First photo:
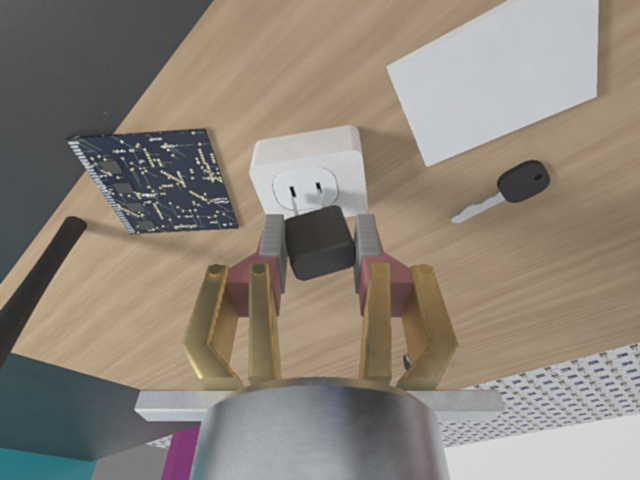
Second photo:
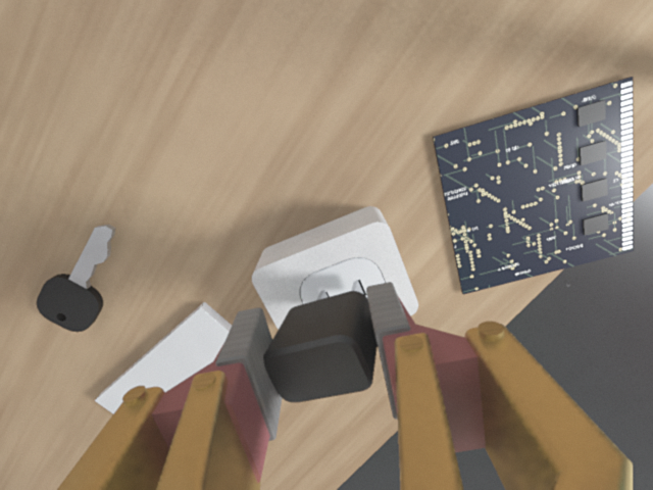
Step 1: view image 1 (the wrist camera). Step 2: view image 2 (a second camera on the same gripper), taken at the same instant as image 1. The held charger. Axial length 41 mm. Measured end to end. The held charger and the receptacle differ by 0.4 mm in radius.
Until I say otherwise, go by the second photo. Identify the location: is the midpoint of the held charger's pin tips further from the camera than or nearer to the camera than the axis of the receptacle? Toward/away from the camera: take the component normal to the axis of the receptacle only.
Nearer
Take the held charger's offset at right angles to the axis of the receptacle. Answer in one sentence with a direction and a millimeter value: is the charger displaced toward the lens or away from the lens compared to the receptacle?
It is displaced 2 mm toward the lens.
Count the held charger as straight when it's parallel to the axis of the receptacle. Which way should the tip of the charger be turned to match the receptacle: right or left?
Left
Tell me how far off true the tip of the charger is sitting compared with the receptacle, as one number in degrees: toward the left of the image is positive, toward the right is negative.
-12.1°
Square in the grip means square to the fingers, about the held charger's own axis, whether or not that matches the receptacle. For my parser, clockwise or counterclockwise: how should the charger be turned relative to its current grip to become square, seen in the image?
clockwise
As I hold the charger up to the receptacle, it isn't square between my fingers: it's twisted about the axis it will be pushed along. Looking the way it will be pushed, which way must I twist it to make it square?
Clockwise
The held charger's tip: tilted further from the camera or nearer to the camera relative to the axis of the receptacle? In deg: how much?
0.5° nearer
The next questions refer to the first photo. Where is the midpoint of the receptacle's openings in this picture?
(305, 190)
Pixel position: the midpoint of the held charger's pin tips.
(306, 197)
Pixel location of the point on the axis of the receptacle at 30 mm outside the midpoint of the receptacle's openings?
(303, 235)
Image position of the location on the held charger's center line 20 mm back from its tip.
(314, 227)
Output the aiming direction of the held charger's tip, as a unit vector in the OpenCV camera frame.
[-0.21, -0.73, 0.65]
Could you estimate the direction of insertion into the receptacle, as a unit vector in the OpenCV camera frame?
[0.00, -0.73, 0.68]
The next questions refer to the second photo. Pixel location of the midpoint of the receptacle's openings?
(344, 294)
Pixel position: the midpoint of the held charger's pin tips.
(342, 292)
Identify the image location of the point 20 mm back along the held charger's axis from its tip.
(331, 325)
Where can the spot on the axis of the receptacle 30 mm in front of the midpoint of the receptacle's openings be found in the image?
(349, 345)
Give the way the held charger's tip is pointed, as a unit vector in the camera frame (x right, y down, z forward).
[0.21, -0.37, 0.91]
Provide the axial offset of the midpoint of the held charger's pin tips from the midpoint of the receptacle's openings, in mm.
3
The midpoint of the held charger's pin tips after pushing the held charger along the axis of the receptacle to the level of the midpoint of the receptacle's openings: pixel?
(342, 289)
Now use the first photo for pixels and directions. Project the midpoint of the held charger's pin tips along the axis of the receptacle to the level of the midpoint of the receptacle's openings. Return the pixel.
(306, 193)
